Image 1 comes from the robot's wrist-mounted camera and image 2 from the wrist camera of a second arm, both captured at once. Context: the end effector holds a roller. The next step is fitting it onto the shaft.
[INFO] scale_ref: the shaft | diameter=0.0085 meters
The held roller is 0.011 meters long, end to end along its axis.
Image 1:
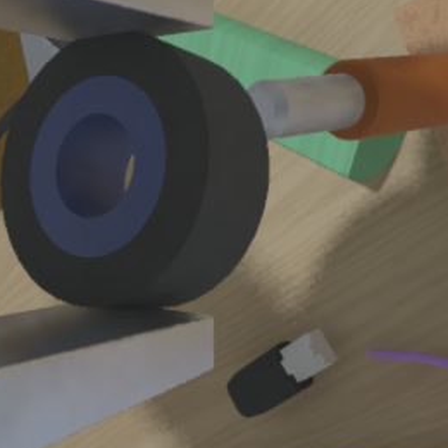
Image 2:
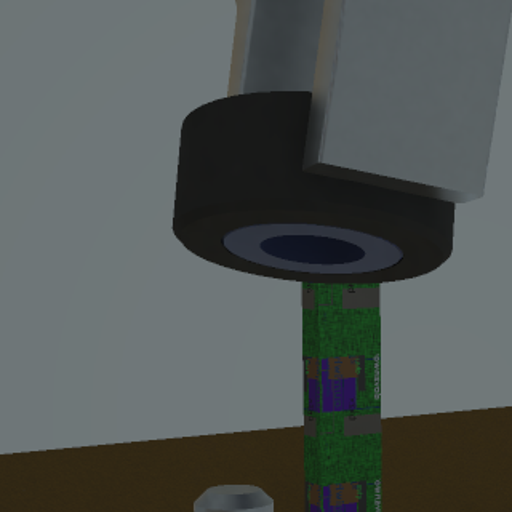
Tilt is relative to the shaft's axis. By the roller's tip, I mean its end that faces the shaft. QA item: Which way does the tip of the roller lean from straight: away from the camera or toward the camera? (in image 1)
The tip leans 11° away from the camera.
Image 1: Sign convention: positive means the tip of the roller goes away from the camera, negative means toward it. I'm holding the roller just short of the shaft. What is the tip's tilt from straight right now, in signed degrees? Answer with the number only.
11
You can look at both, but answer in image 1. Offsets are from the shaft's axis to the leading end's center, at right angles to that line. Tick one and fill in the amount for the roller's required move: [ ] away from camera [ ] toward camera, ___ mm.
Away from camera, 7 mm
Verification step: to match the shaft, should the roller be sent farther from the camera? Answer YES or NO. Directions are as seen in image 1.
YES
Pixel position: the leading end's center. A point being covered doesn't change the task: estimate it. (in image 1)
(161, 179)
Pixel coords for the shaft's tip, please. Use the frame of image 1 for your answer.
(258, 110)
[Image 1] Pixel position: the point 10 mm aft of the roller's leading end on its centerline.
(102, 167)
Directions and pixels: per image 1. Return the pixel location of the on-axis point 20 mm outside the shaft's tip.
(151, 123)
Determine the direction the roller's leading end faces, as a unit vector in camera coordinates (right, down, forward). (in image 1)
[0.67, 0.13, 0.73]
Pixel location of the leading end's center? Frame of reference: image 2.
(312, 250)
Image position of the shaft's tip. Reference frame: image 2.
(233, 489)
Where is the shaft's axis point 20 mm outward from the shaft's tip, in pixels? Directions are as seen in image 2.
(229, 303)
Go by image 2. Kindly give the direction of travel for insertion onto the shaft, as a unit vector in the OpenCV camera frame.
[0.00, 0.99, 0.14]
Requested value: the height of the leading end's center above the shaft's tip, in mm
26
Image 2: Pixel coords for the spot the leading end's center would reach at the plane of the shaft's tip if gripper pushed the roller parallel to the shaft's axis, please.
(315, 494)
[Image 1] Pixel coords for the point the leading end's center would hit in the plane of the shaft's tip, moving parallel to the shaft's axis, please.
(304, 154)
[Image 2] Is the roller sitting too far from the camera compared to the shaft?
No
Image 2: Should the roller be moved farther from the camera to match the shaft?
Yes
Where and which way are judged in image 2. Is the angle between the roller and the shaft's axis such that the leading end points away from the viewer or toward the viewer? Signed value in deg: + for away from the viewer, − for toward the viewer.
-17
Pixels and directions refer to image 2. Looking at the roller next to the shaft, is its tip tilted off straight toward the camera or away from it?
Its tip is tilted off toward the camera.
